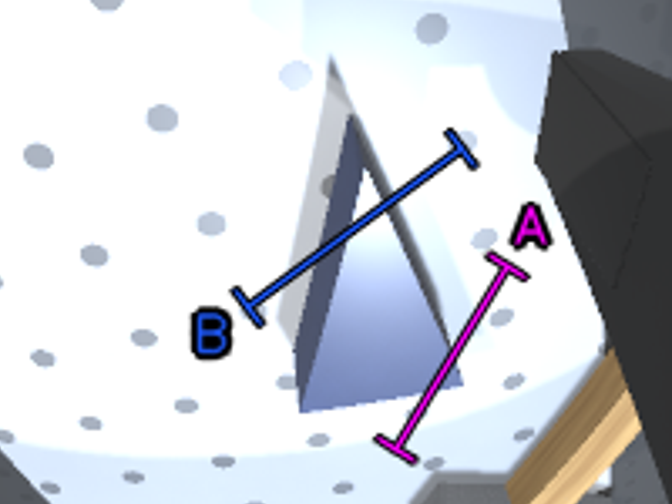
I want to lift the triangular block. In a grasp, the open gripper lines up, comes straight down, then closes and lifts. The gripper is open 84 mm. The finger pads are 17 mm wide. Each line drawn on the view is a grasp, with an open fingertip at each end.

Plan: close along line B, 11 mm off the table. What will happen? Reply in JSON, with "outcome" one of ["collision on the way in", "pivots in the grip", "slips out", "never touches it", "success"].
{"outcome": "success"}
